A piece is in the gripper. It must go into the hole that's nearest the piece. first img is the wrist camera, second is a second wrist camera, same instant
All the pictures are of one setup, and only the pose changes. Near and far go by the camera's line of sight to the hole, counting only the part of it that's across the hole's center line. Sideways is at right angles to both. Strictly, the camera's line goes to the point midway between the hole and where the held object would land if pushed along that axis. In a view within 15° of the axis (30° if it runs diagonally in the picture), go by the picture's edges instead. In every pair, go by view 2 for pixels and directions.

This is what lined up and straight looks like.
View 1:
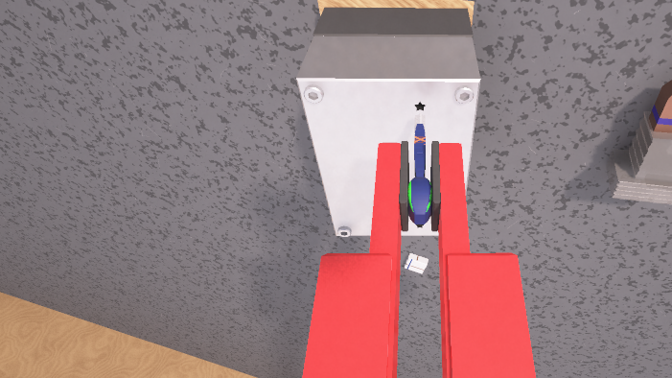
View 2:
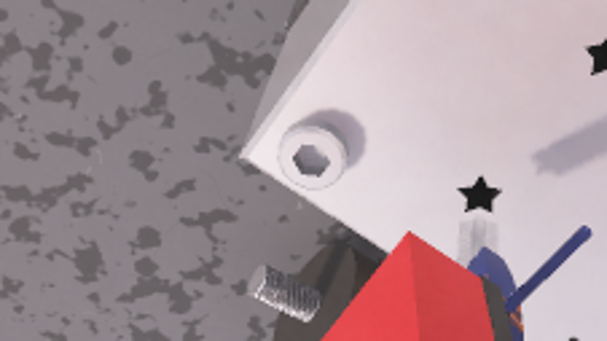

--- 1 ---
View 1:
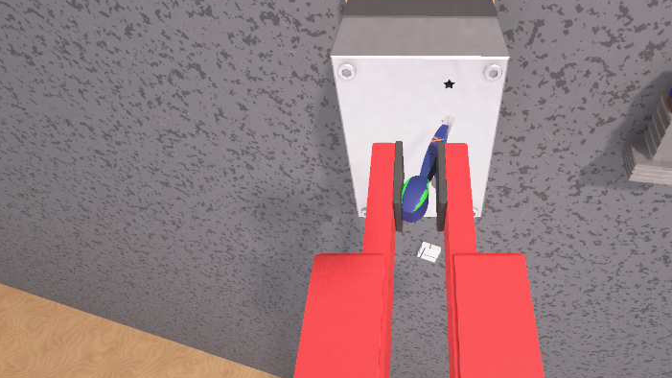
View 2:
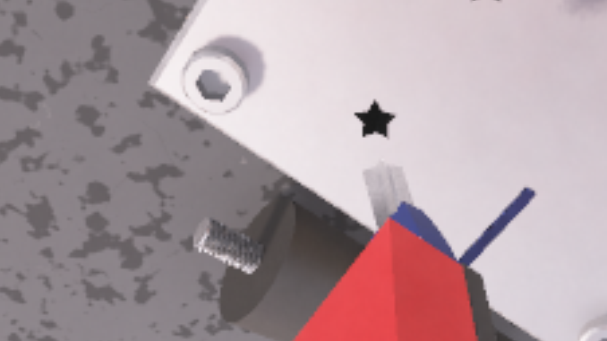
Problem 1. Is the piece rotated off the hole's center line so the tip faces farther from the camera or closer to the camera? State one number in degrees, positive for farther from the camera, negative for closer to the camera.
-7
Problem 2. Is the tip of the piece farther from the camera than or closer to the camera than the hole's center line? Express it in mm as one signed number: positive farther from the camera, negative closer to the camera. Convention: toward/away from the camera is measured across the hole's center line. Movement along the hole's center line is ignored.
-3
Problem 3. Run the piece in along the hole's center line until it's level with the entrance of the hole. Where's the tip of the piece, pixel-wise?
(395, 96)
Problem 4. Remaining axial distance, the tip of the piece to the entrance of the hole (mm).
16 mm

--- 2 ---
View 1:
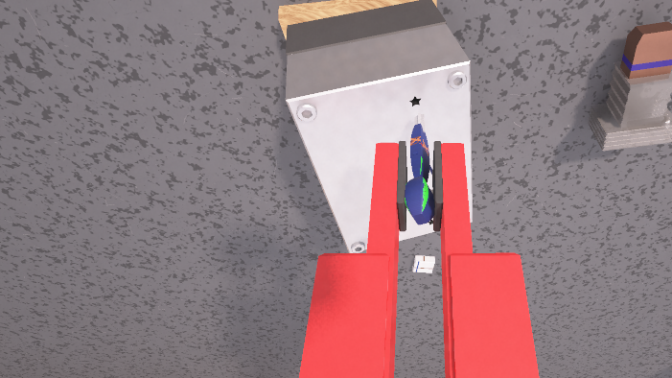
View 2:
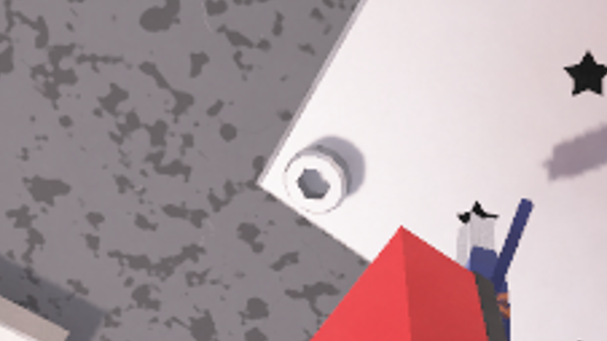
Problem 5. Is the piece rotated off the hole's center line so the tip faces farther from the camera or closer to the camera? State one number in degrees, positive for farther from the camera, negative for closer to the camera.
-2
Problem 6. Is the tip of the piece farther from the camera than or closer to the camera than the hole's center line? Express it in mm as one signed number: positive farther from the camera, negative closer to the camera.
-3
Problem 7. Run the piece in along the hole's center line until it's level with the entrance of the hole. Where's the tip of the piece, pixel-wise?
(491, 202)
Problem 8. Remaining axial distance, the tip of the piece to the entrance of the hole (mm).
6 mm

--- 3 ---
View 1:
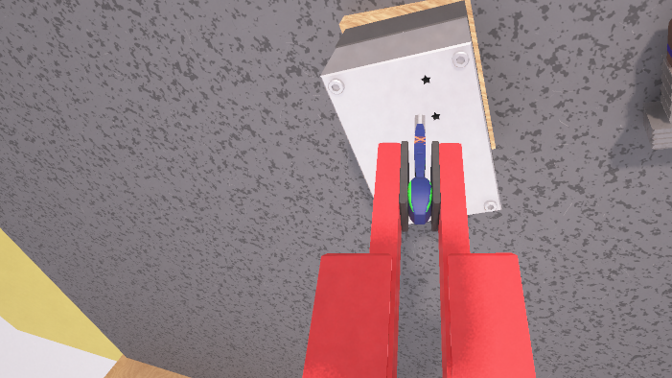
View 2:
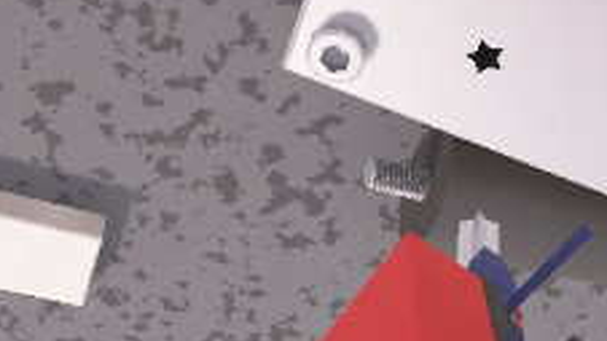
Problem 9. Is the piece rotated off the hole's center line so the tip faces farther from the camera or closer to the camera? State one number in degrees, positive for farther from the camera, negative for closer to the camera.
7
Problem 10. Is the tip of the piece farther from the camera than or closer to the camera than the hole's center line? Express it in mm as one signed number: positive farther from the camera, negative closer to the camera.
1
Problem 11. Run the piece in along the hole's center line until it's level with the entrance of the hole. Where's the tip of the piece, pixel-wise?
(497, 62)
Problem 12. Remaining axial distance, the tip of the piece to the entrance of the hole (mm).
30 mm

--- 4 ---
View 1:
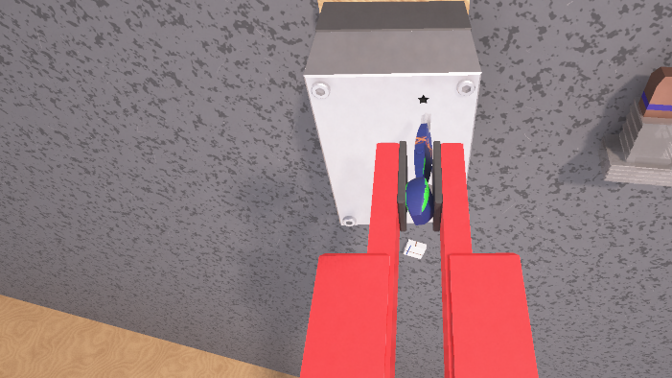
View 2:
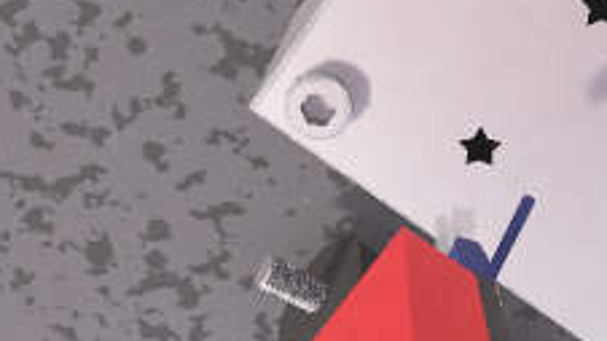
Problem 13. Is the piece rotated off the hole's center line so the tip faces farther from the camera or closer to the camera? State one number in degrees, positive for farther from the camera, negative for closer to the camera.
-4
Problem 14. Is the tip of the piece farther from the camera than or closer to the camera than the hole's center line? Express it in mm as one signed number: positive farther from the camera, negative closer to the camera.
1
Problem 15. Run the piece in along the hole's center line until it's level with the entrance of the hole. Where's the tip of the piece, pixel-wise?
(461, 160)
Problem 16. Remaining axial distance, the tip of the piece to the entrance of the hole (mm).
12 mm

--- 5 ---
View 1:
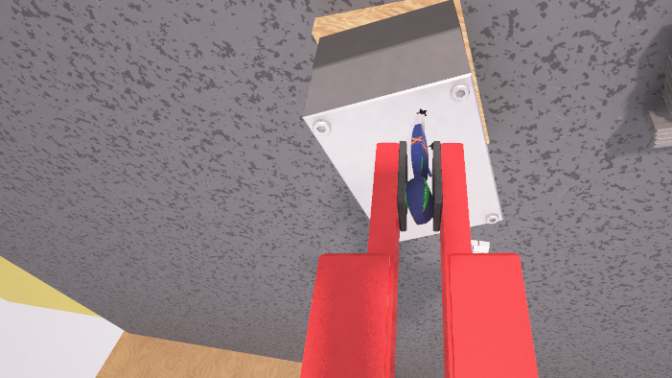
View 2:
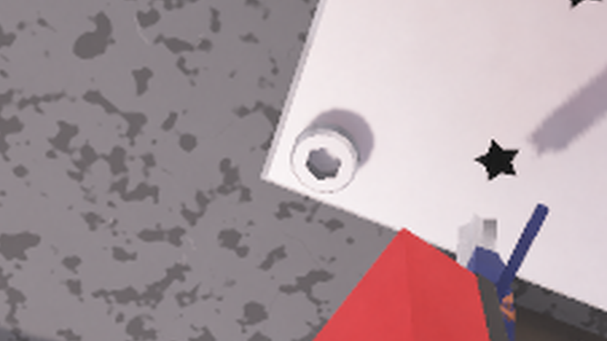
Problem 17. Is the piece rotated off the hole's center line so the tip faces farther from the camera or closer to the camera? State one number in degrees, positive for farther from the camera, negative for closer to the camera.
-4
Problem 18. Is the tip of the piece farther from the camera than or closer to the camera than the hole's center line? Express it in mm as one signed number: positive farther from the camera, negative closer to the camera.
4
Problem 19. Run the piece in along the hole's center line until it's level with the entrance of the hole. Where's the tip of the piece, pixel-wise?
(481, 196)
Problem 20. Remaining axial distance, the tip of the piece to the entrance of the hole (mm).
7 mm
